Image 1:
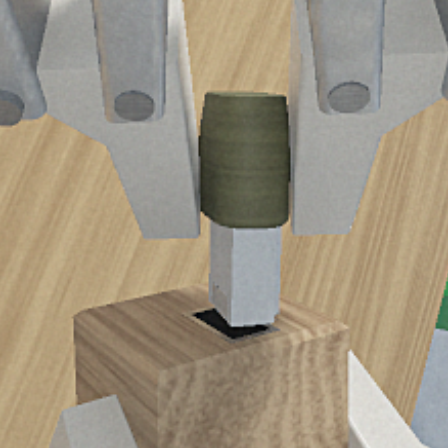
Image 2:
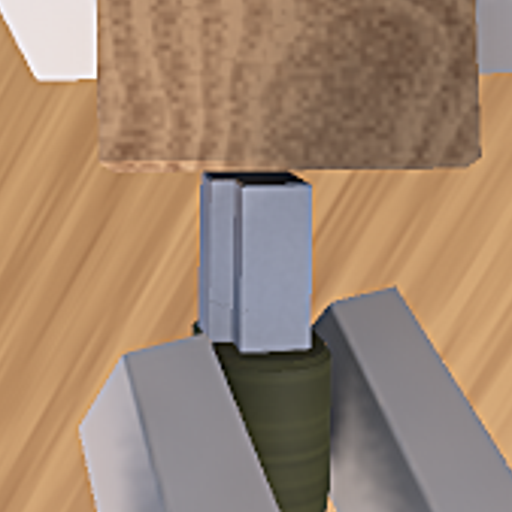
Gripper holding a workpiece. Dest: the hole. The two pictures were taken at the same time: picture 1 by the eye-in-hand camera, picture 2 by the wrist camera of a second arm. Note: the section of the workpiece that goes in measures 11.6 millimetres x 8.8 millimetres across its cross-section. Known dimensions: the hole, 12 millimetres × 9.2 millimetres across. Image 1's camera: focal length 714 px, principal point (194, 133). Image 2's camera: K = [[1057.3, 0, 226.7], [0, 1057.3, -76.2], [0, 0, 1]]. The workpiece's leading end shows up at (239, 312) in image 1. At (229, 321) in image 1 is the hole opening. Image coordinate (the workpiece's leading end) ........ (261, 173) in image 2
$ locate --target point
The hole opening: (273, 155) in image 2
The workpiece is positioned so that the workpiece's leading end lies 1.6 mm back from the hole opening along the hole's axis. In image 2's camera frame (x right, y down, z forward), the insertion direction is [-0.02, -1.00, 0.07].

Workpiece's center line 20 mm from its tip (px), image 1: (242, 183)
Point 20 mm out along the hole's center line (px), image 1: (227, 194)
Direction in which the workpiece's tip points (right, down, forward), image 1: [-0.01, 0.99, 0.10]
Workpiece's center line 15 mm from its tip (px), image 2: (259, 332)
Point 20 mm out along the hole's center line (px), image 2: (278, 365)
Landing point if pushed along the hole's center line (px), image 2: (261, 157)
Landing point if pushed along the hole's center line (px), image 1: (239, 322)
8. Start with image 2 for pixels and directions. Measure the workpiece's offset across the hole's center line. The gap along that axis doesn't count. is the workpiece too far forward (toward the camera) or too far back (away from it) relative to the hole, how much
too far forward, 1.1 mm
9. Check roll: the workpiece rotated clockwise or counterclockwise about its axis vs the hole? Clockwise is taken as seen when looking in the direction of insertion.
Clockwise
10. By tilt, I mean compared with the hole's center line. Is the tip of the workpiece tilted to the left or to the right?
The tip is tilted to the right.
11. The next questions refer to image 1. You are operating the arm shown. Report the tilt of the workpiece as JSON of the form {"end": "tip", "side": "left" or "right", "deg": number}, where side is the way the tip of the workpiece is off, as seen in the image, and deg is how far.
{"end": "tip", "side": "left", "deg": 2}
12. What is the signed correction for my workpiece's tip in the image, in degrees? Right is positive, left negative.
2°
